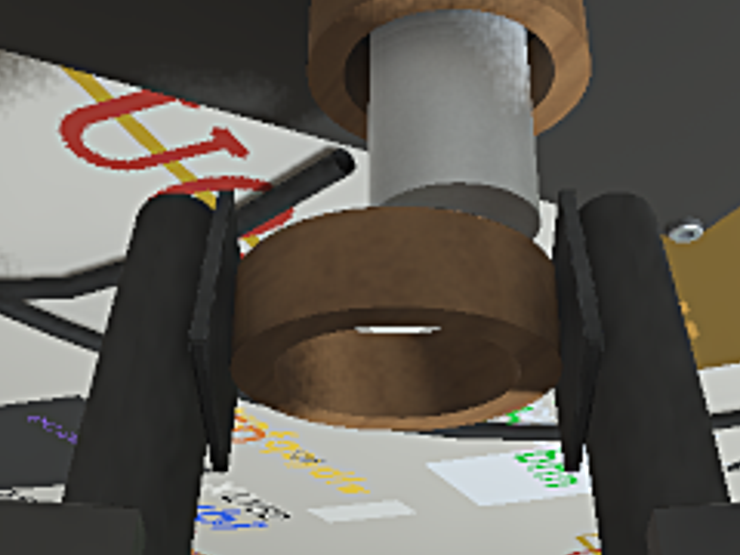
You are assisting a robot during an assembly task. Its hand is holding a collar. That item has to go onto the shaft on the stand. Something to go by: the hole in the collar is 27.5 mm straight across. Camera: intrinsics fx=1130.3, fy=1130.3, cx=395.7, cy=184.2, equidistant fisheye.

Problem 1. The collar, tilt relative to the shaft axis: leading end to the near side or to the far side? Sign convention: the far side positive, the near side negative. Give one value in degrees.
0.0
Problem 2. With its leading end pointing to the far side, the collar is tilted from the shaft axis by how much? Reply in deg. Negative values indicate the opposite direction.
0.0
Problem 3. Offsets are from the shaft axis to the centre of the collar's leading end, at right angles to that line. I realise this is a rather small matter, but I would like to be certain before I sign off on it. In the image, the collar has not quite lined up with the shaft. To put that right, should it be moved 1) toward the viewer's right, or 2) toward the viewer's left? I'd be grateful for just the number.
1
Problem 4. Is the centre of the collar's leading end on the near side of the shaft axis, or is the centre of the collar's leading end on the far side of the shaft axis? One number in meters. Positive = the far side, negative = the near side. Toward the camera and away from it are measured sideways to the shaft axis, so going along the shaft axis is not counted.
-0.0006
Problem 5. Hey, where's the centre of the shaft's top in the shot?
[454, 227]
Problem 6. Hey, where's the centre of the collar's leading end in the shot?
[396, 285]
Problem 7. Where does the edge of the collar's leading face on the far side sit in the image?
[400, 347]
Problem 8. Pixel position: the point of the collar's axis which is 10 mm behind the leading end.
[396, 365]
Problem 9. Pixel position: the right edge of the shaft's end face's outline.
[540, 226]
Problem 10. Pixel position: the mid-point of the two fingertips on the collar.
[396, 256]
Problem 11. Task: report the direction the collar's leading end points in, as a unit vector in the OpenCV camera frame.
[0.00, -0.85, 0.52]
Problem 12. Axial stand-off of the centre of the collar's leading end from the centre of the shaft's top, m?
0.0077 m
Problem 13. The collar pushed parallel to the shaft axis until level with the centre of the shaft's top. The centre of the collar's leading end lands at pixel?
[395, 226]
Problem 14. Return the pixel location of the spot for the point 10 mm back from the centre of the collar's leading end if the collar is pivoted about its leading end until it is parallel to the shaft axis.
[396, 365]
